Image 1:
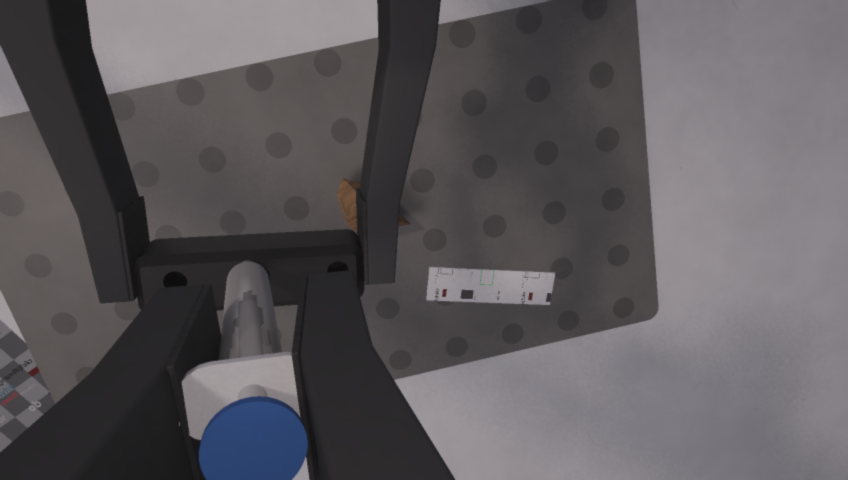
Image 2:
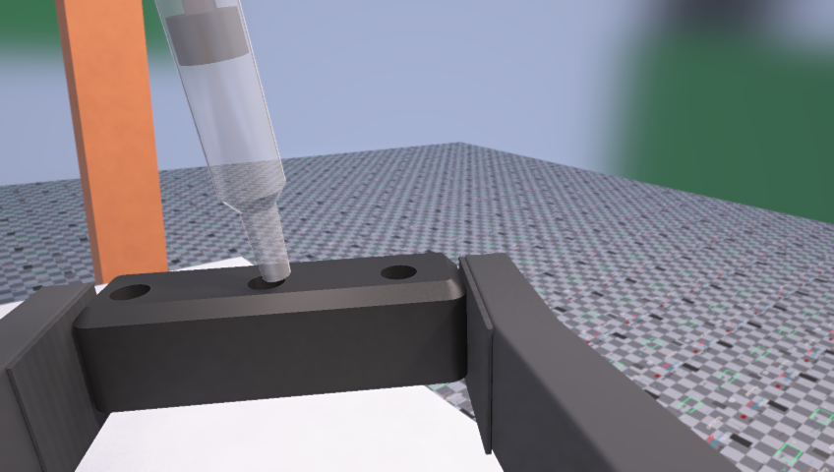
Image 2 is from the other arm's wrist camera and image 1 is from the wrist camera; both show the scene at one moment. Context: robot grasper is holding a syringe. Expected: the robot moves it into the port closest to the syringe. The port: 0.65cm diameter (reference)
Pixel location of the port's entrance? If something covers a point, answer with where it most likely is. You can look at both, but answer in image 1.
[258, 276]

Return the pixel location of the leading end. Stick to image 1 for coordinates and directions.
[247, 268]

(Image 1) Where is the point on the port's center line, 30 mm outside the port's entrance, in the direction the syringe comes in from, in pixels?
[250, 320]

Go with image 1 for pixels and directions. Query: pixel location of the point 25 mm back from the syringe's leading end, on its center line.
[248, 290]

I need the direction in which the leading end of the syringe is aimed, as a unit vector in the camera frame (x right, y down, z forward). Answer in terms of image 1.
[-0.29, -0.17, 0.94]

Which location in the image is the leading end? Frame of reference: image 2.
[276, 274]

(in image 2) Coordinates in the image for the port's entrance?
[266, 282]

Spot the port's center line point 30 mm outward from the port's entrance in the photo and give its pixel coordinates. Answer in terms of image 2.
[241, 106]

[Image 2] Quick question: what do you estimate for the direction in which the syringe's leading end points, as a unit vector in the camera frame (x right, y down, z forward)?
[0.13, 0.88, 0.45]

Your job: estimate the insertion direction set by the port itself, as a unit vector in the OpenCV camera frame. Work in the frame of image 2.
[0.04, 0.94, 0.33]

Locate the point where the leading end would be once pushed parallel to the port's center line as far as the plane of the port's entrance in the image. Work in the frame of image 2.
[278, 289]

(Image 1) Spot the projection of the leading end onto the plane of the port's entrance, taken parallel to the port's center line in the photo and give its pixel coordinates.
[248, 265]

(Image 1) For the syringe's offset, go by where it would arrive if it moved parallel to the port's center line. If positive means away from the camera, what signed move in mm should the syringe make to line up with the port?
+3 mm

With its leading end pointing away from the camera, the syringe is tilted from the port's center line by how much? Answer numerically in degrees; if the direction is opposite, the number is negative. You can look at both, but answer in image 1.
+9

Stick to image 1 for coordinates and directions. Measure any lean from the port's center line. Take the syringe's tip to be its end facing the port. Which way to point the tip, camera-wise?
Toward the camera.

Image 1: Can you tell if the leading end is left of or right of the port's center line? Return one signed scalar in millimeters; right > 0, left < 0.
-4

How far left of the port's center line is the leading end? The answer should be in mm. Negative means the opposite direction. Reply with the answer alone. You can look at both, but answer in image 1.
+4

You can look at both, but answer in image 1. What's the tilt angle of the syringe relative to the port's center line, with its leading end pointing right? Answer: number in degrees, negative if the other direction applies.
-4
